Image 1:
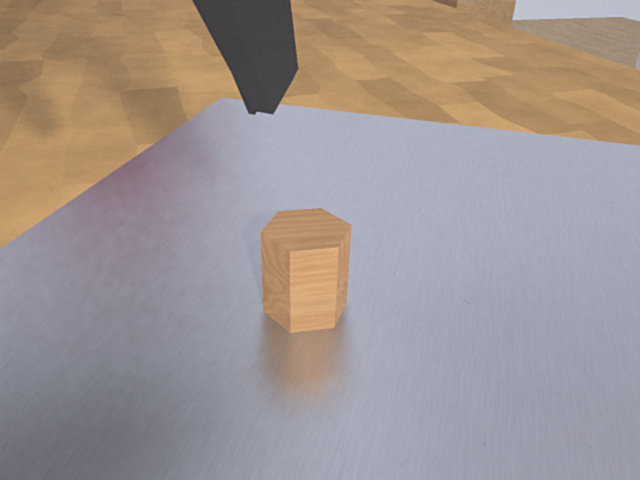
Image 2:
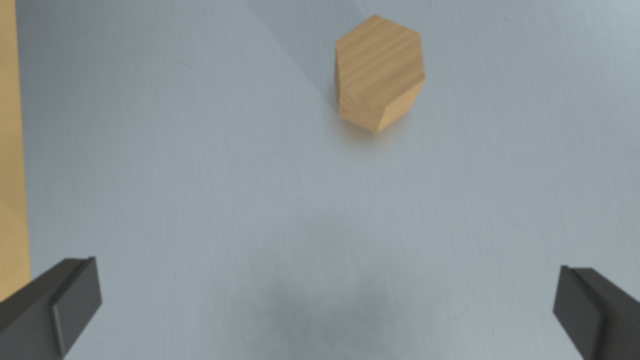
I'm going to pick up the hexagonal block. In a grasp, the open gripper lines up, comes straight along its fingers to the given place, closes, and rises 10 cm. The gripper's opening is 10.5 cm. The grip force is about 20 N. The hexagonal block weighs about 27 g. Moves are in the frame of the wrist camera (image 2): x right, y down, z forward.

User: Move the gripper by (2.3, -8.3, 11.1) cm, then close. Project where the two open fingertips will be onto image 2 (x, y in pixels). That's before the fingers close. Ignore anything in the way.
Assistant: (254, 41) and (498, 44)

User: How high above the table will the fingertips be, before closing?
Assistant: 3.4 cm

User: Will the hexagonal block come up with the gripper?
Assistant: Yes.
